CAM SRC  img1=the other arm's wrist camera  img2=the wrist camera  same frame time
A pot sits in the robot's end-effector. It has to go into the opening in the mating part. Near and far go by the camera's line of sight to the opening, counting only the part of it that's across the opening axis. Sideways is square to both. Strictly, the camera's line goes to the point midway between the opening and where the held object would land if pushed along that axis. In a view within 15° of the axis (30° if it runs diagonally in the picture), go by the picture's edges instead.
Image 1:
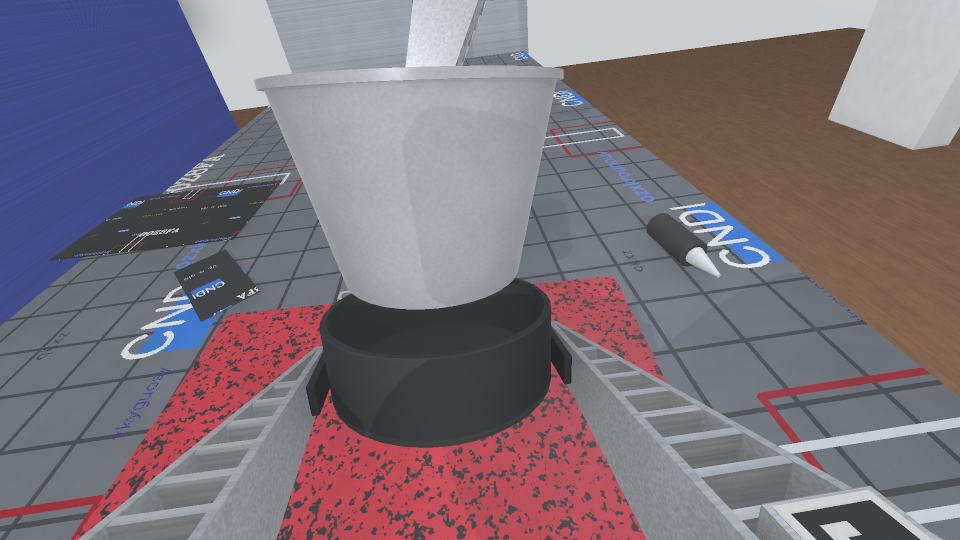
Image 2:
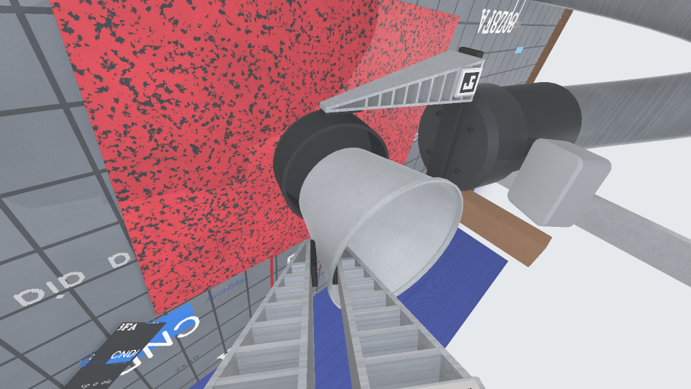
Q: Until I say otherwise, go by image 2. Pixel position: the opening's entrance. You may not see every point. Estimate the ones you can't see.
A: (339, 178)
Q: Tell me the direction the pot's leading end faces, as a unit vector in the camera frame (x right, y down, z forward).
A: [-0.52, -0.53, 0.67]
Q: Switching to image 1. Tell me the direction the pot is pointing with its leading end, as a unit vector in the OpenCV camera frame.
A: [0.04, 0.91, 0.40]
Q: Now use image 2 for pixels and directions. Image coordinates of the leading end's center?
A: (341, 189)
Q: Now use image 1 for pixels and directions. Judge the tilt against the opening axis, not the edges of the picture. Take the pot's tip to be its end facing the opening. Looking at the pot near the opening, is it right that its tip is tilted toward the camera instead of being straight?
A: No
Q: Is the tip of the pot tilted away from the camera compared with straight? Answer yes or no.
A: yes
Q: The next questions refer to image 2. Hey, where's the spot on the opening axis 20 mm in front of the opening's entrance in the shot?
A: (353, 197)
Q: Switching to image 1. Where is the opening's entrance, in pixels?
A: (437, 303)
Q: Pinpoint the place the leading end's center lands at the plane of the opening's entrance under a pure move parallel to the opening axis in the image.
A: (436, 299)
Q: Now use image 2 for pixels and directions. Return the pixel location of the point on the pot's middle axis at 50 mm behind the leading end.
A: (397, 246)
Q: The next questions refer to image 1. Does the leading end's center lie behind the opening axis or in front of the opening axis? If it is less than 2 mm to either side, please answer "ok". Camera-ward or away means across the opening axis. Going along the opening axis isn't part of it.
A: Behind
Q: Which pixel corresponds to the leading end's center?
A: (433, 267)
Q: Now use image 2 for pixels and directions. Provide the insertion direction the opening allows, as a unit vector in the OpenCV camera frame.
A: [-0.40, -0.56, 0.72]
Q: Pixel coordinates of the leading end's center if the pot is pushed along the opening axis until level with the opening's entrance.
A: (334, 180)
